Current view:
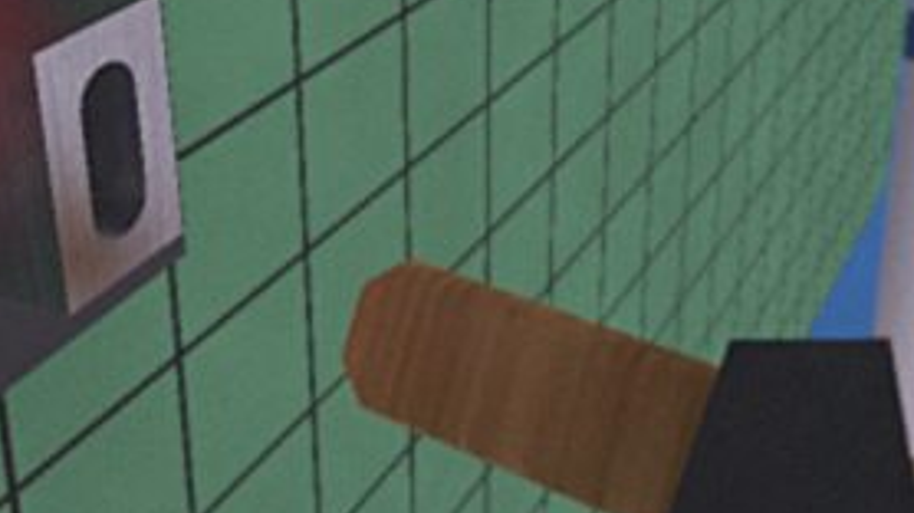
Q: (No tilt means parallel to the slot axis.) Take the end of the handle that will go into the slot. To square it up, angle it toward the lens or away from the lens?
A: Toward the lens

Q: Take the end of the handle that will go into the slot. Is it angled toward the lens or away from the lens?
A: Away from the lens

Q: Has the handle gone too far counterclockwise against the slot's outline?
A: No

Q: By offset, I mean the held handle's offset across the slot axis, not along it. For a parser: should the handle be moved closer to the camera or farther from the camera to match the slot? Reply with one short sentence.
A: It should be moved closer to the camera.

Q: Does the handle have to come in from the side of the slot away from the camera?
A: Yes

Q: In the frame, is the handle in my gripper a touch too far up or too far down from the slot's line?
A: down

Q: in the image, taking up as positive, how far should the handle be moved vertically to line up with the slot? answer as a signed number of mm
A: +9.0 mm

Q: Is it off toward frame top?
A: No

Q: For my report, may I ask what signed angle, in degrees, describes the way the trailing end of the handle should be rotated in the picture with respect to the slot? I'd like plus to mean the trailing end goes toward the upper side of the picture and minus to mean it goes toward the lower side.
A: +5°
